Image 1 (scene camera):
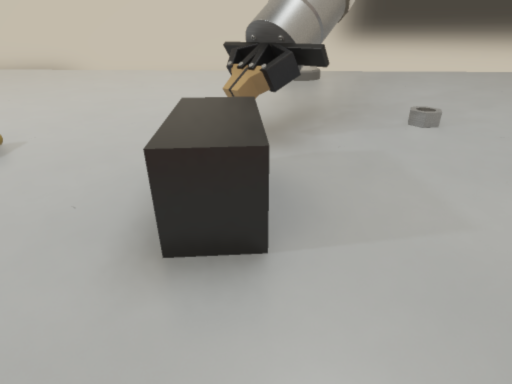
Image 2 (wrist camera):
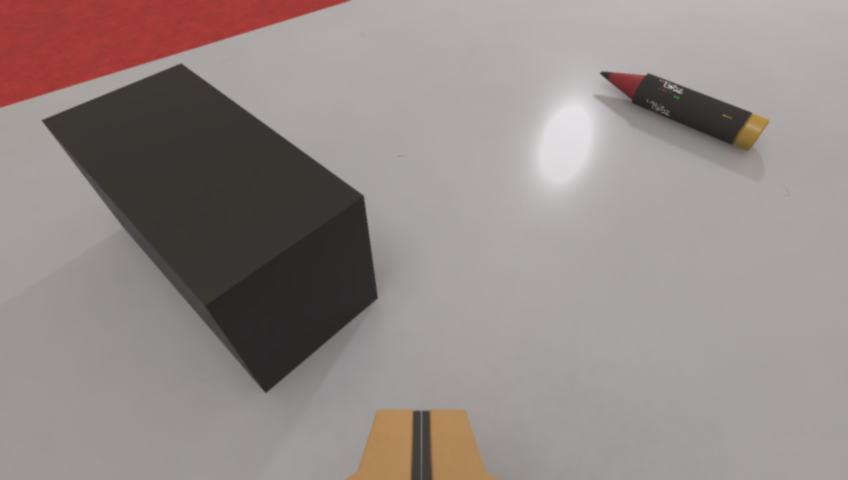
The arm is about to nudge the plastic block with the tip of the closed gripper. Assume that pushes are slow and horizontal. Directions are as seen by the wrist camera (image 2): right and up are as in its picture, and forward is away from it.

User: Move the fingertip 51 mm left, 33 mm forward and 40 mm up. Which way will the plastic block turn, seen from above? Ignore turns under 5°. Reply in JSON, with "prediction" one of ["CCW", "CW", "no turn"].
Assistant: {"prediction": "no turn"}
